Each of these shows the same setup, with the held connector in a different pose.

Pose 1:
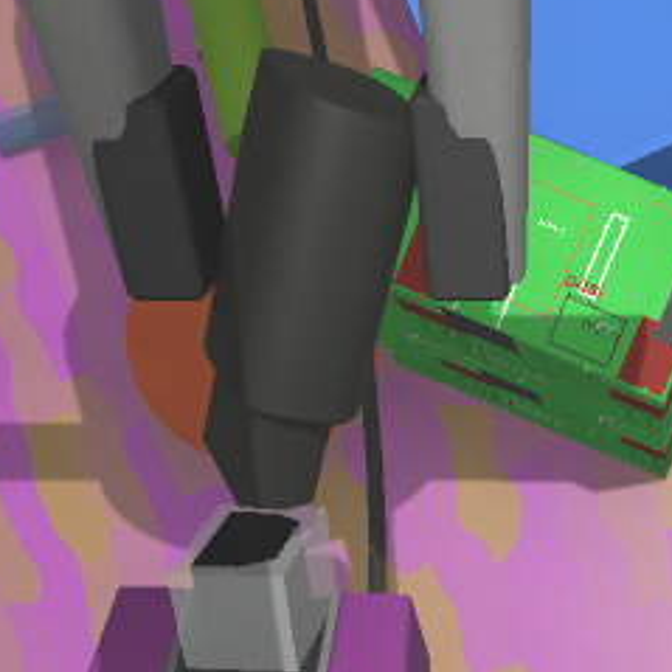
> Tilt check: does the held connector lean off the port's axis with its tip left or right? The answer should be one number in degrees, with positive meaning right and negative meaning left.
-19

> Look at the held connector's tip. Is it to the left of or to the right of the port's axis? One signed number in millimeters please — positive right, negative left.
1.8

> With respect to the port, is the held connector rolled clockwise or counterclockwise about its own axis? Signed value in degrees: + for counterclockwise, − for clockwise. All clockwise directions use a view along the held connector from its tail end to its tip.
32

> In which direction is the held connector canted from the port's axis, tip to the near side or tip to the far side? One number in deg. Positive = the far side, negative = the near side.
6
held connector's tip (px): (259, 477)
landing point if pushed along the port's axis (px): (272, 557)

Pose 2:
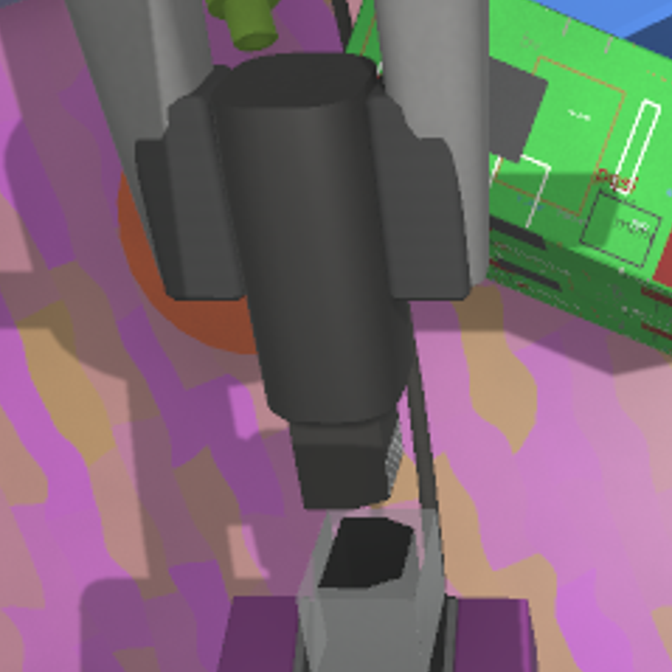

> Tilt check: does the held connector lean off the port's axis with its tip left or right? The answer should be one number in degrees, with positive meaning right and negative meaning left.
0

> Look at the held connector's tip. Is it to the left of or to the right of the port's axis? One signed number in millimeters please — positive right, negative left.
0.0

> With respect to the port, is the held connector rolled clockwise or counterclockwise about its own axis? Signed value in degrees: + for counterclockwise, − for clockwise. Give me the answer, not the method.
0

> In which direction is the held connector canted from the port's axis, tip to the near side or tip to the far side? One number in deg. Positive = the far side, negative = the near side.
0
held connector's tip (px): (357, 476)
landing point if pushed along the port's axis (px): (369, 551)

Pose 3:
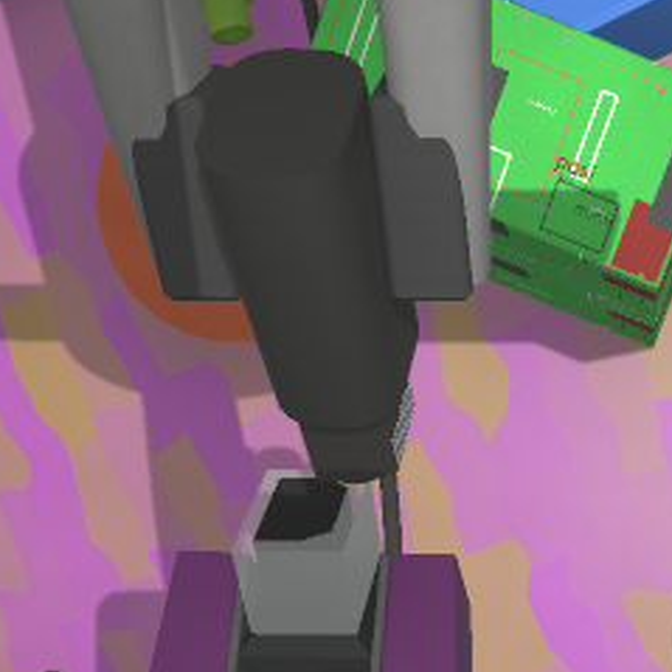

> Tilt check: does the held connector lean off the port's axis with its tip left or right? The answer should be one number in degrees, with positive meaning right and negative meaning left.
6

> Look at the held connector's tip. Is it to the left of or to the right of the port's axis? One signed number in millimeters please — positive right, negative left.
7.6

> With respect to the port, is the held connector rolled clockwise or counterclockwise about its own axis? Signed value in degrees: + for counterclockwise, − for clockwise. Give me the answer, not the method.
-5

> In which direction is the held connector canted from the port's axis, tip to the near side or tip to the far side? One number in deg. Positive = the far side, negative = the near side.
18
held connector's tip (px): (369, 436)
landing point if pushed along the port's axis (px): (381, 523)

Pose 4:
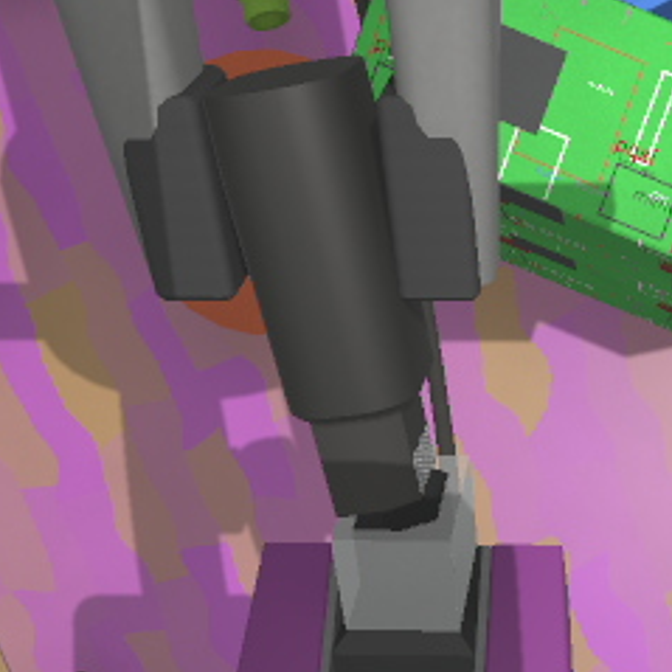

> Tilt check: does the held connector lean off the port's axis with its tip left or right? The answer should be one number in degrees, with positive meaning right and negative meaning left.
6

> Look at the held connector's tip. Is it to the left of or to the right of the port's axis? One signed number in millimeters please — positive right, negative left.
-1.1

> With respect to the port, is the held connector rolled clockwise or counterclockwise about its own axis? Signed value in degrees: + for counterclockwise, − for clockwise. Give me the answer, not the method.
0

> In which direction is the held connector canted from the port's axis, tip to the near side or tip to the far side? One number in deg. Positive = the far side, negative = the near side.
-8
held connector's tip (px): (390, 485)
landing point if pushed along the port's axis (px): (394, 519)

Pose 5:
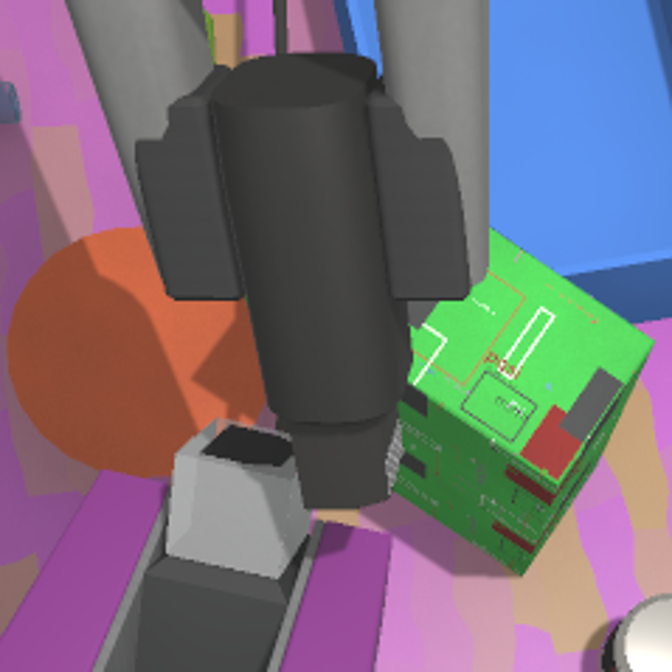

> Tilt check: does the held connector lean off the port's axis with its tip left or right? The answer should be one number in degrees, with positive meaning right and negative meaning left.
16

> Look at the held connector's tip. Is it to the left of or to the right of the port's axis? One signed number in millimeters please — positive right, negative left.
10.2

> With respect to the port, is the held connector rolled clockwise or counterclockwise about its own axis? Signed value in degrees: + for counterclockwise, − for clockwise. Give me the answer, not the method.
-1

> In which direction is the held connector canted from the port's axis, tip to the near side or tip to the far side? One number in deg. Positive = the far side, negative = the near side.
13
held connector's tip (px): (357, 476)
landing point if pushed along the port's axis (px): (353, 502)

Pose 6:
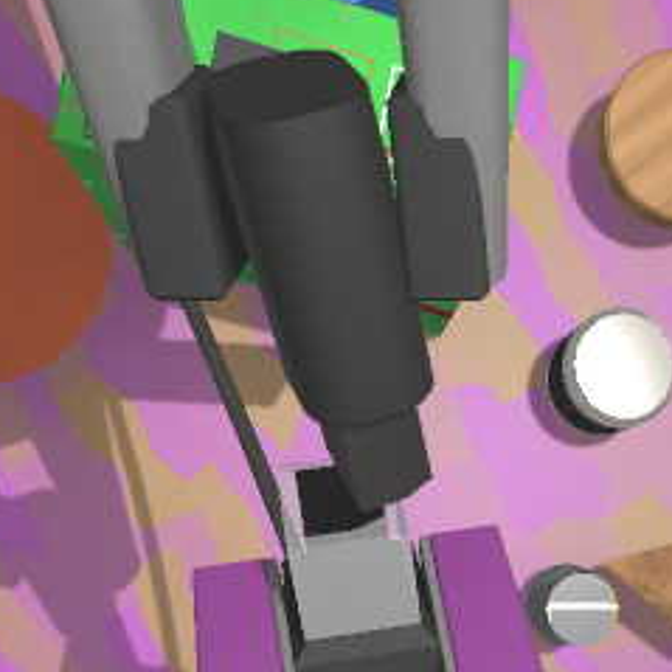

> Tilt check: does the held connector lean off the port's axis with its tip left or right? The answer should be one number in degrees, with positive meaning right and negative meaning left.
5

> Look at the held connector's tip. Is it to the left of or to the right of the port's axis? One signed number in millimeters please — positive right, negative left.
4.3

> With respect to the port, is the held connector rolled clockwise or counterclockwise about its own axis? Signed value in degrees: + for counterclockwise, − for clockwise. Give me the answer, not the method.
9

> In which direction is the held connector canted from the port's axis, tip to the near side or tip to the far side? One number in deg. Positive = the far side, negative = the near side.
3
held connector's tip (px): (381, 469)
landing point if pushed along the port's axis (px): (385, 494)
